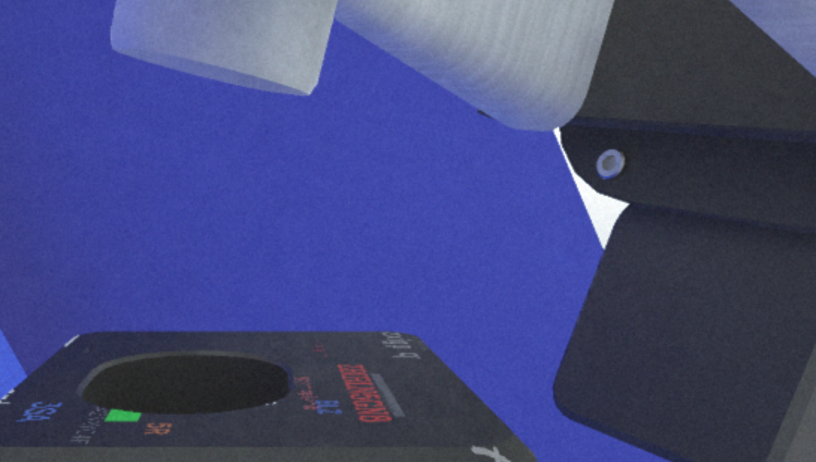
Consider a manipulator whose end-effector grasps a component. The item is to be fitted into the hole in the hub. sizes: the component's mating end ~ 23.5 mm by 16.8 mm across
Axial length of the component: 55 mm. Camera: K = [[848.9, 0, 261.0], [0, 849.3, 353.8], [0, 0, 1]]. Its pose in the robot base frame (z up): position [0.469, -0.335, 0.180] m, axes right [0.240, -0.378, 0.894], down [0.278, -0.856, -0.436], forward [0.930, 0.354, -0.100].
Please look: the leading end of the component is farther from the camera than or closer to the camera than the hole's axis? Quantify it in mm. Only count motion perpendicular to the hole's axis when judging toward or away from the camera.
3.3 mm closer
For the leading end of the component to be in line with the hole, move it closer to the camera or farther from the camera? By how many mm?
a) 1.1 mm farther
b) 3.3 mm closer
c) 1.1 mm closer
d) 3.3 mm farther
d
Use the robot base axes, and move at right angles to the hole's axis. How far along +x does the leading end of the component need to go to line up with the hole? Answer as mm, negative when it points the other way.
2.1
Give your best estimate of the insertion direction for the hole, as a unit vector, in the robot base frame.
[0.46, -0.77, -0.45]
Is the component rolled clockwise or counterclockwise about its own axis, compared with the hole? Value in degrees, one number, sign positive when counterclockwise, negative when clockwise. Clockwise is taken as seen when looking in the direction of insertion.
24
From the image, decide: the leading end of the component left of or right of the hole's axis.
Right
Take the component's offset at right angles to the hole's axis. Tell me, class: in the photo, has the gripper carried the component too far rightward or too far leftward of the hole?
It has carried it too far rightward.
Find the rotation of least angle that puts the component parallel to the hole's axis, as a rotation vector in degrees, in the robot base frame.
[-12, -6, -2]
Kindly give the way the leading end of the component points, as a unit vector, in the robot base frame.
[0.43, -0.63, -0.64]
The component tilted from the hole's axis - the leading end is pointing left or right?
Left
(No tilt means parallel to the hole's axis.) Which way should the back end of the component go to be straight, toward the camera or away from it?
Away from the camera, by 4°.
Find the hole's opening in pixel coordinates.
(189, 377)
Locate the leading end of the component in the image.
(208, 72)
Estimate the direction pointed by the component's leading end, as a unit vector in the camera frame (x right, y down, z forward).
[-0.23, 0.94, 0.24]
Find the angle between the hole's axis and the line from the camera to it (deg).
77
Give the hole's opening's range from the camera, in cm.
8.6 cm
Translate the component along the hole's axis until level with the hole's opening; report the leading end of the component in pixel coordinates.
(212, 384)
